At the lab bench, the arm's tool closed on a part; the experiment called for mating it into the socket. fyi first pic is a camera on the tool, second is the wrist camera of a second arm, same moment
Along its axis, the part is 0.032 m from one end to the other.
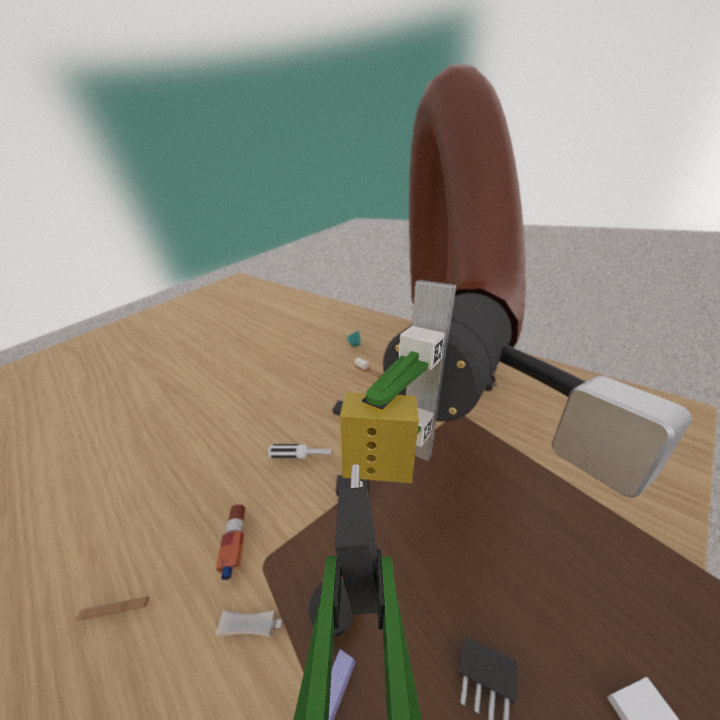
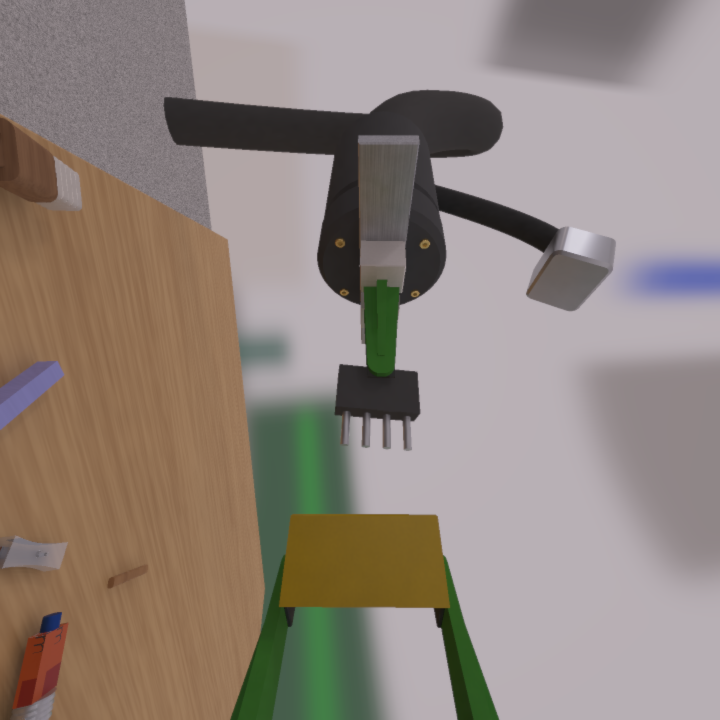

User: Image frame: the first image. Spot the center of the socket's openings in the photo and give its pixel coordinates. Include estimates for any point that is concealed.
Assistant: (371, 452)
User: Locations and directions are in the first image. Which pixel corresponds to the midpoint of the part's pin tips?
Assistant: (360, 491)
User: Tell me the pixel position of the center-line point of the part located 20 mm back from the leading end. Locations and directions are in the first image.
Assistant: (359, 541)
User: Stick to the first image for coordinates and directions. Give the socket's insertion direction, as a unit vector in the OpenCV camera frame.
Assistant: [0.10, -0.45, 0.89]
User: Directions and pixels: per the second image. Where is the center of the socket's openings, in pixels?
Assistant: (361, 526)
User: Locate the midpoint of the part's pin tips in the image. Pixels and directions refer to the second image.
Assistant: (376, 447)
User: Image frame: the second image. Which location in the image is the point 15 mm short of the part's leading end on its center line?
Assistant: (376, 409)
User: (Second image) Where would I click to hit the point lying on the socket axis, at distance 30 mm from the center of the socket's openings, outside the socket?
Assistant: (361, 435)
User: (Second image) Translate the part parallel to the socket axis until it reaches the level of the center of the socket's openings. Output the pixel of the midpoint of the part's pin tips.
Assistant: (378, 527)
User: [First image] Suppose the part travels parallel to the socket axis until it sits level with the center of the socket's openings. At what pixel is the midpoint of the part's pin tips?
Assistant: (365, 442)
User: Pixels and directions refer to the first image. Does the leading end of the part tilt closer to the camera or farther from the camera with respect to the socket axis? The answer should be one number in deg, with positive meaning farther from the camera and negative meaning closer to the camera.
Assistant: 2
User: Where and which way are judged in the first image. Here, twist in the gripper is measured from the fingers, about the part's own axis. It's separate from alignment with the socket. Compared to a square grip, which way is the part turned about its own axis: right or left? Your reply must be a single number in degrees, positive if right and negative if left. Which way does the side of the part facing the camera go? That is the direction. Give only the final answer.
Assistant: -8
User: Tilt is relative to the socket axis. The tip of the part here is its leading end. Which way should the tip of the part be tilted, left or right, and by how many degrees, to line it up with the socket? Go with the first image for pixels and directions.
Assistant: Right, 5 degrees
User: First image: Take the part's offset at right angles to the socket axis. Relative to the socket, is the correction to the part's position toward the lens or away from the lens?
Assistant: Away from the lens
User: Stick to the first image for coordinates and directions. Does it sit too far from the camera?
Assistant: No.
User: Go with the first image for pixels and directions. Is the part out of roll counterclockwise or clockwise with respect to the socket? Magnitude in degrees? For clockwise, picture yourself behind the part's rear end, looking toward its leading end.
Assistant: 8° counterclockwise
